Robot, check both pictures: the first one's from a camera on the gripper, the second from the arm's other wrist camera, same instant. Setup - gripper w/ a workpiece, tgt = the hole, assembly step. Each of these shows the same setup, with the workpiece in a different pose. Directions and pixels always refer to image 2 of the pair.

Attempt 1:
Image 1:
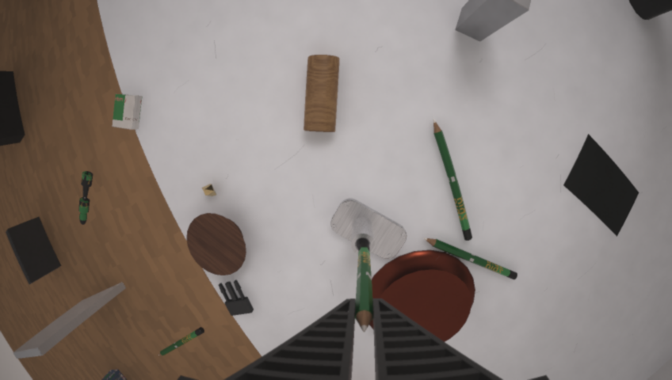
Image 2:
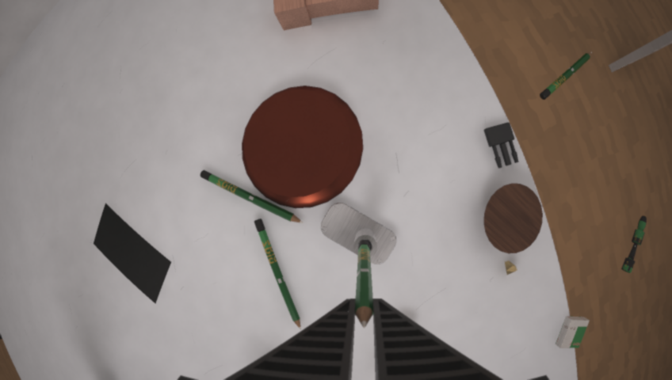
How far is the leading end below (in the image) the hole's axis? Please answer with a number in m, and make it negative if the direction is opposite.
-0.0017

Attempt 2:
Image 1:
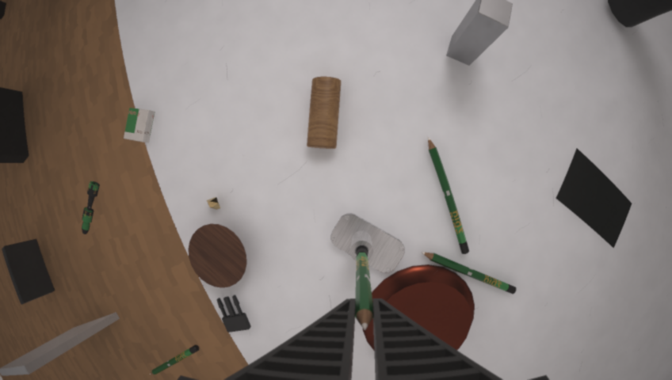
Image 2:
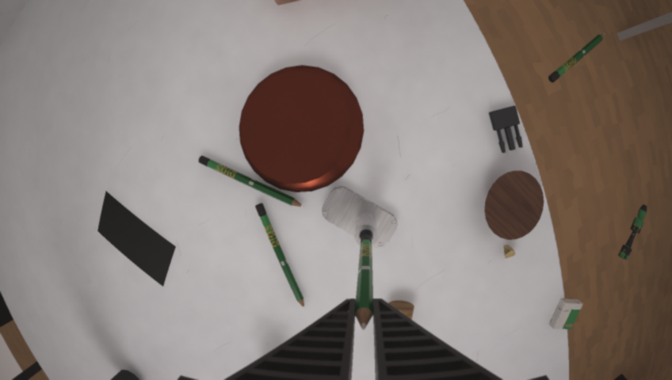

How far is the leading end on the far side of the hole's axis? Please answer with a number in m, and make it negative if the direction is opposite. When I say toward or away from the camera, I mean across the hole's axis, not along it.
+0.0007
